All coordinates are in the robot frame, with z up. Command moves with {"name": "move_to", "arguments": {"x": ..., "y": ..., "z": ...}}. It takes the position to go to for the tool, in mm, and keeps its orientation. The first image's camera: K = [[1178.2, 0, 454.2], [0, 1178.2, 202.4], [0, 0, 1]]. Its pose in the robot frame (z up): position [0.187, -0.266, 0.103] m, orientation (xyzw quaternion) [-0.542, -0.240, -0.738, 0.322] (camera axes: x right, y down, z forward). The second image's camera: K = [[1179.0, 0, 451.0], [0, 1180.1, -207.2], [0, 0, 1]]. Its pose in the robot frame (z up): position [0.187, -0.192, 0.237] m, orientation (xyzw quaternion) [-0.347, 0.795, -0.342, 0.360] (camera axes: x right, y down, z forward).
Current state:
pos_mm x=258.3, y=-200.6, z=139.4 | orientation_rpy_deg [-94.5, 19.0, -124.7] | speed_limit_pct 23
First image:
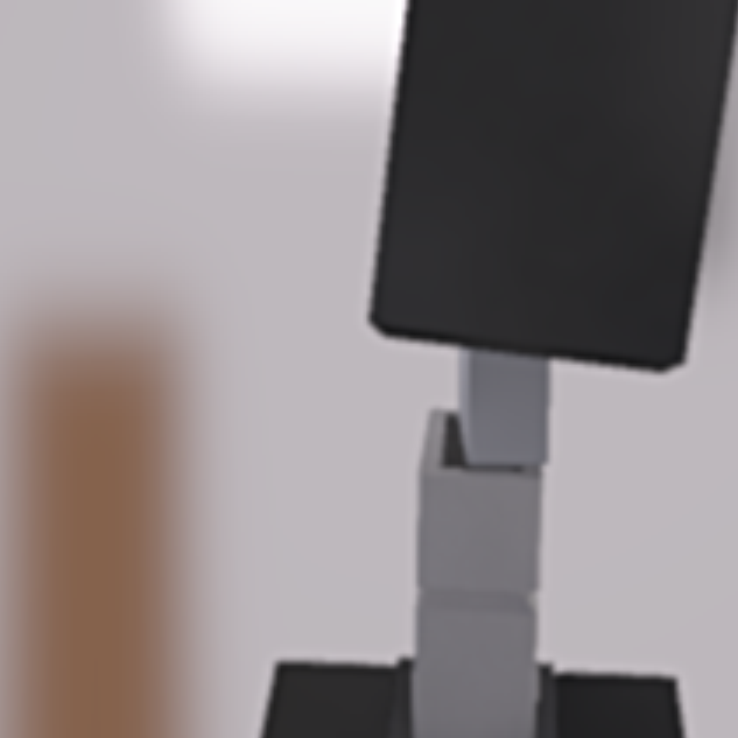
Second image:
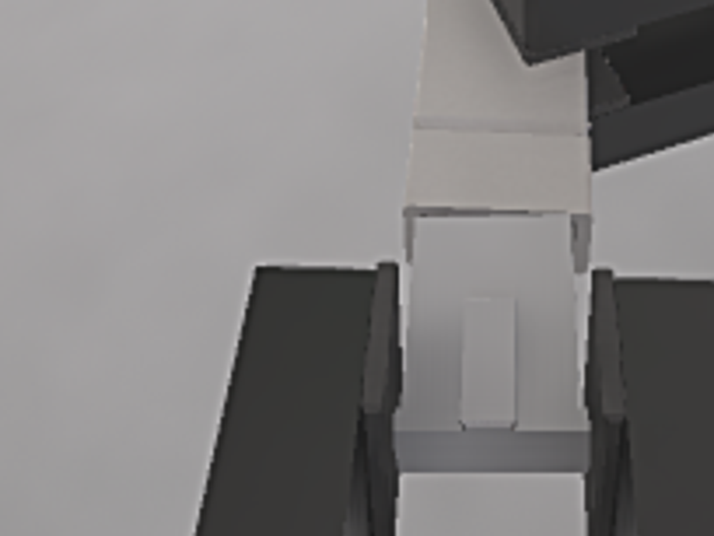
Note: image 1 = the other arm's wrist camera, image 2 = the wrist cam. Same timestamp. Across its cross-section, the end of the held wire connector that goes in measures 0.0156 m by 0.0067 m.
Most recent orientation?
[-94.5, 19.0, -124.7]
